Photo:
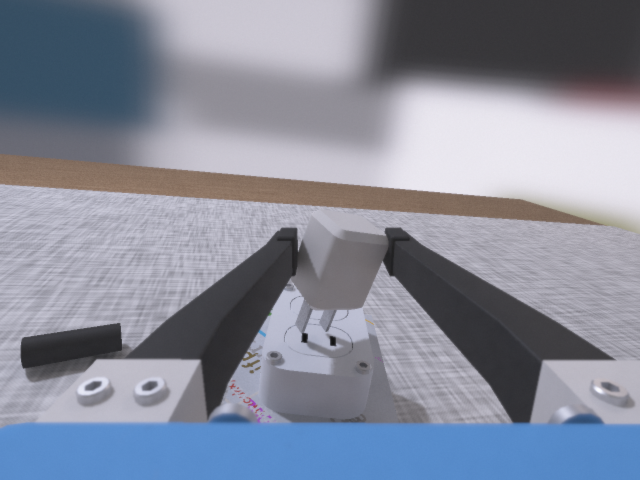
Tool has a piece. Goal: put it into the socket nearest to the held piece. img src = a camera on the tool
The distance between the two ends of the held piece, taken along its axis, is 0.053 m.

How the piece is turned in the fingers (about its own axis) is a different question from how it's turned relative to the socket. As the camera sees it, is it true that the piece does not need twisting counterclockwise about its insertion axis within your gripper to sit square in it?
Yes
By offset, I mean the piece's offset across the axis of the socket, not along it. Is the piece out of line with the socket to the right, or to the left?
left
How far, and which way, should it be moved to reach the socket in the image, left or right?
4 mm right
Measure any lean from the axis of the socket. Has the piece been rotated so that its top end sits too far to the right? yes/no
yes
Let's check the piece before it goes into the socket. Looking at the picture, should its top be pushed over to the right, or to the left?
Left
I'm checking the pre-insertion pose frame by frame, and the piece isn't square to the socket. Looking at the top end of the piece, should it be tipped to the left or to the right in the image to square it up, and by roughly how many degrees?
To the left, about 11.5°
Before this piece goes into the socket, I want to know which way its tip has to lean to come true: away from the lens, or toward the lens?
Toward the lens
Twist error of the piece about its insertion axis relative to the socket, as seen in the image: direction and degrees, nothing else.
counterclockwise 29.5°
